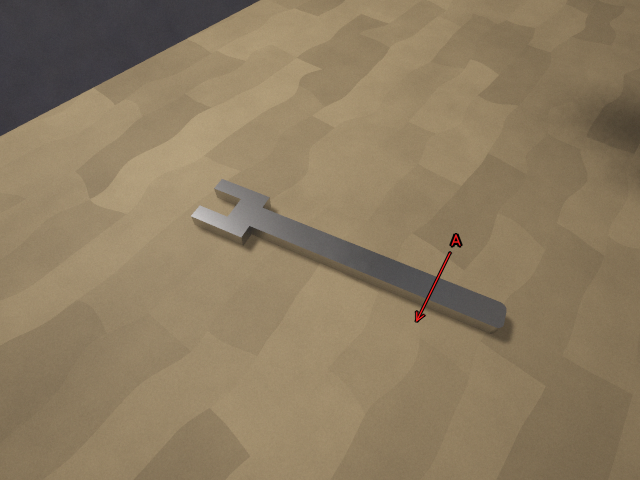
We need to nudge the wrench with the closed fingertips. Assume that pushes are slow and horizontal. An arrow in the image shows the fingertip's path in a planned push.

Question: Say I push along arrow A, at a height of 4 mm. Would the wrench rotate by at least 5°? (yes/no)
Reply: yes
